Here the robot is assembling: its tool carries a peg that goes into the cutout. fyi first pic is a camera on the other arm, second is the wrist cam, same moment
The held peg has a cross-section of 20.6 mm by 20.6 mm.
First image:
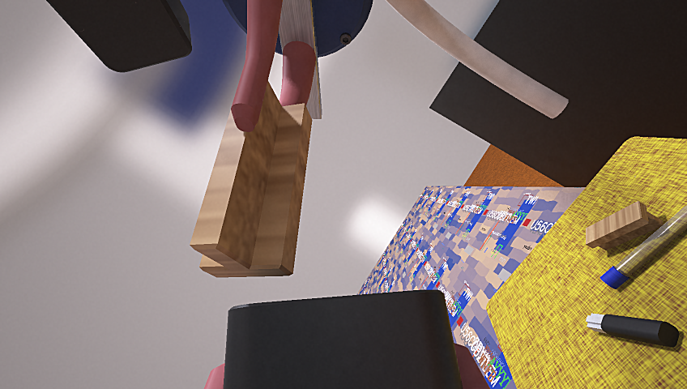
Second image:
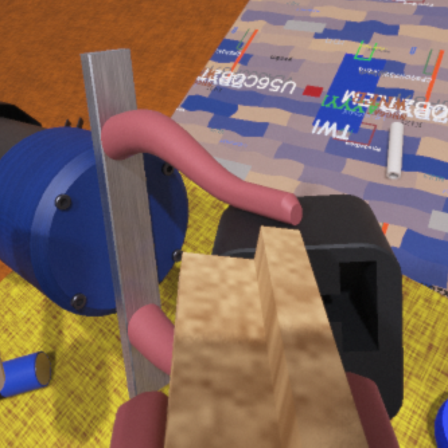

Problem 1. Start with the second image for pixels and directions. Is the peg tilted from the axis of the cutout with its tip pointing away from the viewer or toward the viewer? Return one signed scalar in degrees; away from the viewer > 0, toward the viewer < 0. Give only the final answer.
-7
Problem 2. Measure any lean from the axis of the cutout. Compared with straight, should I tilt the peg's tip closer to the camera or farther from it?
Farther from the camera.
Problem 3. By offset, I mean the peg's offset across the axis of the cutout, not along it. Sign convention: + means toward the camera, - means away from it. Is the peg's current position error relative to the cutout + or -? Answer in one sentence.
The error is +.
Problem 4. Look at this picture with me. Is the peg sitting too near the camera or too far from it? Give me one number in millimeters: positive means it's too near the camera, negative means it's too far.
+14.2 mm
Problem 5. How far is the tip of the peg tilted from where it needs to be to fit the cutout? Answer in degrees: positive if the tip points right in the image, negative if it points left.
-6°
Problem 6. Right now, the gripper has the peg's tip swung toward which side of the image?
Left
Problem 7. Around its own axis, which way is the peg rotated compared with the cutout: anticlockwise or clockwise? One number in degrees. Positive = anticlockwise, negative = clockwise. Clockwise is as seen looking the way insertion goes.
-14
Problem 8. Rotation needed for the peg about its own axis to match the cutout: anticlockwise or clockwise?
anticlockwise
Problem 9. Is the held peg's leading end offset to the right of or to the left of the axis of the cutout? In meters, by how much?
0.0178 m left
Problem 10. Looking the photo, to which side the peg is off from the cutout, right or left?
Left
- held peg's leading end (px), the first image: [231, 264]
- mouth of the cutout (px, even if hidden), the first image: [307, 309]
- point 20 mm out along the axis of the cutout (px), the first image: [305, 234]
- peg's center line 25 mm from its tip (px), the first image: [252, 169]
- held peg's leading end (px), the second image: [235, 269]
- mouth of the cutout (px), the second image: [326, 308]
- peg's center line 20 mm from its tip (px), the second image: [241, 346]
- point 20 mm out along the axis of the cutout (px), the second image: [338, 373]
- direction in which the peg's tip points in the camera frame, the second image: [-0.06, -0.33, 0.94]
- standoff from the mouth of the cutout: 0.0091 m
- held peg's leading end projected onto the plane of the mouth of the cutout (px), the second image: [238, 248]
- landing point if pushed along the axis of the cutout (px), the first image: [228, 309]
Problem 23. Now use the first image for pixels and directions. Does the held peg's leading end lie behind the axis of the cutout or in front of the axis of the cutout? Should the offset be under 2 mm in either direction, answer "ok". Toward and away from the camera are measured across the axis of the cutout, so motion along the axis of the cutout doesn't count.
in front
